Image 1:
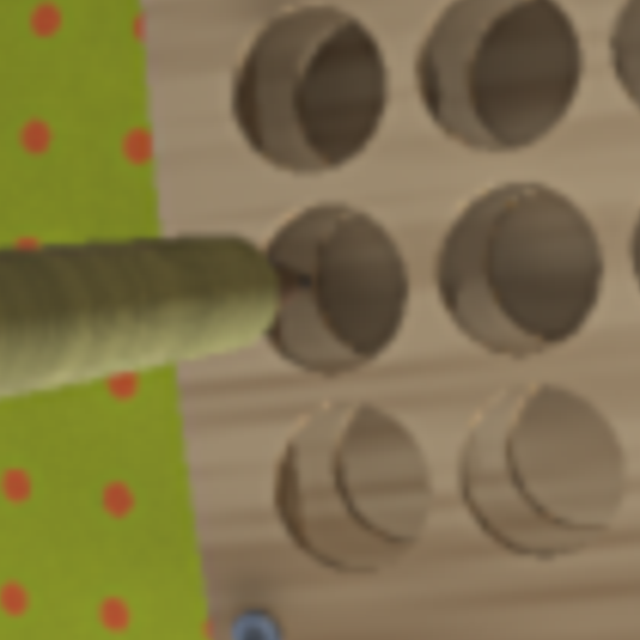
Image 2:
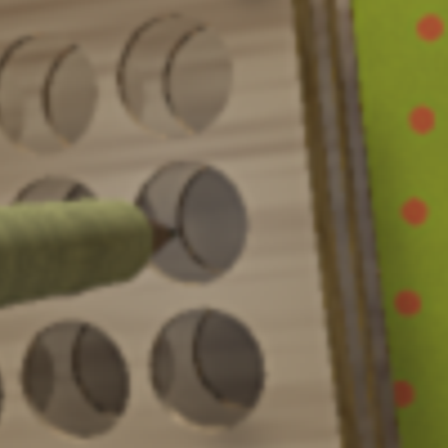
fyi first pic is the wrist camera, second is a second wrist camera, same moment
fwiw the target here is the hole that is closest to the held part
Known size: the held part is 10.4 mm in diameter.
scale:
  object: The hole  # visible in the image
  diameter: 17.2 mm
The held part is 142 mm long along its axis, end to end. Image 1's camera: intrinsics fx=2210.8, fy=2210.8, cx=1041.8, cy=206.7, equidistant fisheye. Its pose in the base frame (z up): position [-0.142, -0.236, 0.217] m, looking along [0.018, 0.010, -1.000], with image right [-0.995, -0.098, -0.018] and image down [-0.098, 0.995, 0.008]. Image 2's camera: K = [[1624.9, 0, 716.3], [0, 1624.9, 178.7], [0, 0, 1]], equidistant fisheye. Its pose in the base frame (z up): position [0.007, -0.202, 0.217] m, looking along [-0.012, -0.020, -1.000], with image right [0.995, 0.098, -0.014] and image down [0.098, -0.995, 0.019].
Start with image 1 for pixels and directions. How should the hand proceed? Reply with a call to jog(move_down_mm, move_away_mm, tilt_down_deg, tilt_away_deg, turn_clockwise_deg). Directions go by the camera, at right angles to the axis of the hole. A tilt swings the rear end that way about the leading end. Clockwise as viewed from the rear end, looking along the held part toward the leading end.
jog(1.0, 0.1, 0, 0, 0)
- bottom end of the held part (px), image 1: [306, 280]
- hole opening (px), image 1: [327, 288]
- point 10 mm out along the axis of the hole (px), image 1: [293, 292]
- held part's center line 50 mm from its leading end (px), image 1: [89, 310]
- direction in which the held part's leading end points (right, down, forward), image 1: [0.02, -0.01, 1.00]
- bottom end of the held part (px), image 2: [174, 233]
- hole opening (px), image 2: [189, 223]
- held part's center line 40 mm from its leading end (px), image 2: [52, 249]
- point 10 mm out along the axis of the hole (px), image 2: [164, 227]
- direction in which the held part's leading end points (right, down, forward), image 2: [0.02, -0.01, 1.00]
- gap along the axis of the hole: 6 mm
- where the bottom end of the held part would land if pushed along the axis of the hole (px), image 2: [189, 230]
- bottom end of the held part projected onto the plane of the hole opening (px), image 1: [327, 278]
